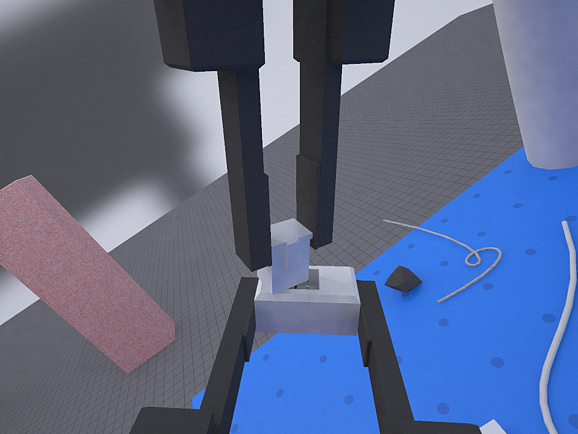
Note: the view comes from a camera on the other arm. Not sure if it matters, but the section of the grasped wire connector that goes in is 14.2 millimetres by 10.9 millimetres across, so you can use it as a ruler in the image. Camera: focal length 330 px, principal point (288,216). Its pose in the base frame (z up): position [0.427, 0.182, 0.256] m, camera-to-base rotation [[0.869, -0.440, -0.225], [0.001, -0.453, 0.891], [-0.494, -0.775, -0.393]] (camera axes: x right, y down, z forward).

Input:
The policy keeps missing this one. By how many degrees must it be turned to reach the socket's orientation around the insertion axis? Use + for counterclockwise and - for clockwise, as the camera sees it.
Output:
-35°
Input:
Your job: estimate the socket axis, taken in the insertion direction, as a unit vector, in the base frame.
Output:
[-0.48, 0.00, -0.87]
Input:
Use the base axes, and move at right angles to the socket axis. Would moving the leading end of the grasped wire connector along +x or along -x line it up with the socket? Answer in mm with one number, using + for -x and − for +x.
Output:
-4.7
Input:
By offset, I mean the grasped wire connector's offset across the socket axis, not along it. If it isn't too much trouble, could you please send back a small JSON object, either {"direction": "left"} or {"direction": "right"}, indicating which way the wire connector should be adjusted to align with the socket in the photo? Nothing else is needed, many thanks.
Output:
{"direction": "right"}
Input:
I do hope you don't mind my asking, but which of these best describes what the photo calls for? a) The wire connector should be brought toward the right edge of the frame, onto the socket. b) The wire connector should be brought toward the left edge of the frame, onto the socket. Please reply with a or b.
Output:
a
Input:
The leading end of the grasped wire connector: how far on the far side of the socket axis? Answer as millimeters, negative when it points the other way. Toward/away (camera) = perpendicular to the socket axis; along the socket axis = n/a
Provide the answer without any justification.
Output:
-1.2
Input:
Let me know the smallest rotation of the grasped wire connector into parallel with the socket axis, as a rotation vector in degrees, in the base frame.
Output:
[-2, -1, 1]
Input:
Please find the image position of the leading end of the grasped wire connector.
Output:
(282,279)
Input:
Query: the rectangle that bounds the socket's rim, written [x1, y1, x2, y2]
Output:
[275, 268, 319, 289]
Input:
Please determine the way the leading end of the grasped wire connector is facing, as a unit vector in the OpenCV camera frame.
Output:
[-0.01, 0.87, 0.49]
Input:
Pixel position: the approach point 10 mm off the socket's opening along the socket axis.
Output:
(297,254)
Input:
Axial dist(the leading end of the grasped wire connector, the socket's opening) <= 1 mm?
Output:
yes
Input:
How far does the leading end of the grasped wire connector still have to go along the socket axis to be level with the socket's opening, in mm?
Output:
0.7 mm
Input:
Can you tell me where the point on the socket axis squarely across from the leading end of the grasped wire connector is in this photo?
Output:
(297,276)
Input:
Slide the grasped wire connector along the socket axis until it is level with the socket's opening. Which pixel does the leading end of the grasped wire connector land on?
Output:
(282,280)
